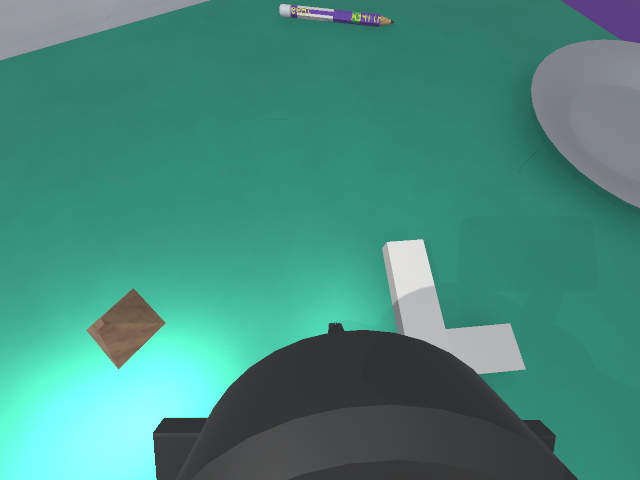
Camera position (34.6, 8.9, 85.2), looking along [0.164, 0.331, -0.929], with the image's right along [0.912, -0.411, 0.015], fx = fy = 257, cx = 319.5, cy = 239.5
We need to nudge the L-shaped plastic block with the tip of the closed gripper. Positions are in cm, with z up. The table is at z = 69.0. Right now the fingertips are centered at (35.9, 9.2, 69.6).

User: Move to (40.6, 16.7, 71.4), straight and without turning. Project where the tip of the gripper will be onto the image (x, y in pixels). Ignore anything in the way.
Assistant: (351, 179)

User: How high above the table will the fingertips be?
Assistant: 2.4 cm

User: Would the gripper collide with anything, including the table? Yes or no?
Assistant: No
